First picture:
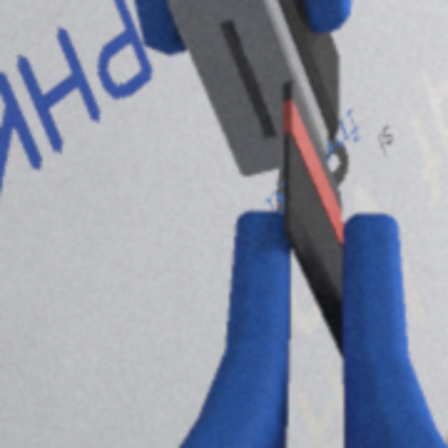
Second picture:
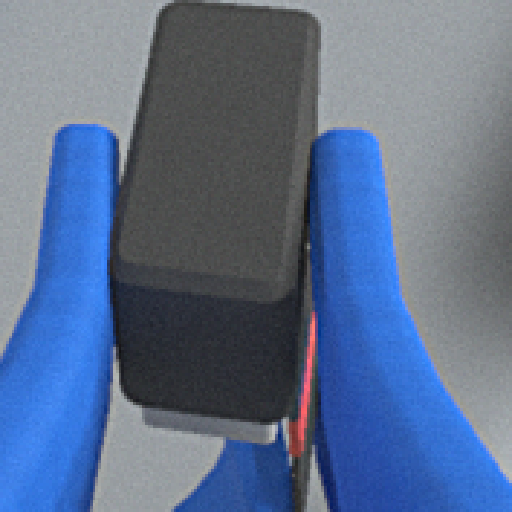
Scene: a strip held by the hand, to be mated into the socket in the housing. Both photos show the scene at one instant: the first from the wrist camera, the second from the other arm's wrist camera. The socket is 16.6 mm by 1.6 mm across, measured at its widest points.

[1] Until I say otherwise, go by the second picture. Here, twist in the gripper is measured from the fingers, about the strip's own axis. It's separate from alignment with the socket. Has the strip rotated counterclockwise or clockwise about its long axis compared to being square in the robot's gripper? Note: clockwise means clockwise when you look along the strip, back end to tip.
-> Counterclockwise
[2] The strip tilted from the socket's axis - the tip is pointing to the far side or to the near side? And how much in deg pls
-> 0.2° to the far side
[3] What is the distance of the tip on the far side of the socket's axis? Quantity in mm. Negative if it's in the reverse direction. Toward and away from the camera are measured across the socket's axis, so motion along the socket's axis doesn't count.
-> 3.6
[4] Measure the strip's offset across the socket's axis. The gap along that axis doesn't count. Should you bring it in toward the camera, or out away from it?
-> In toward the camera
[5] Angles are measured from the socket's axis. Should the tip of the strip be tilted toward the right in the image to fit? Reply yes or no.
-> yes
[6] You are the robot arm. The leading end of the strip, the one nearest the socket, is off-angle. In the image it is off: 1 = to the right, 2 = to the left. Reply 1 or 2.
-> 2
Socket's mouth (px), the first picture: (249, 82)
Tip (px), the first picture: (312, 139)
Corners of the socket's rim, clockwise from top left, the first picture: (218, 24), (231, 21), (278, 136), (265, 139)
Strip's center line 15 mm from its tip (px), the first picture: (314, 223)
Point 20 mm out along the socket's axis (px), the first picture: (236, 184)
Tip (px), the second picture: (302, 320)
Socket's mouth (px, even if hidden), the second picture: (225, 299)
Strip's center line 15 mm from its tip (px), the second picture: (305, 405)
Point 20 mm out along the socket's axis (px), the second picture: (229, 417)
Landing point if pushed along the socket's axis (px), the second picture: (303, 267)
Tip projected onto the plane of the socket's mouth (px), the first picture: (314, 98)
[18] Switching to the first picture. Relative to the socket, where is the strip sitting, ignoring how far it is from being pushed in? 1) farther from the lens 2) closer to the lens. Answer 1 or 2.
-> 1
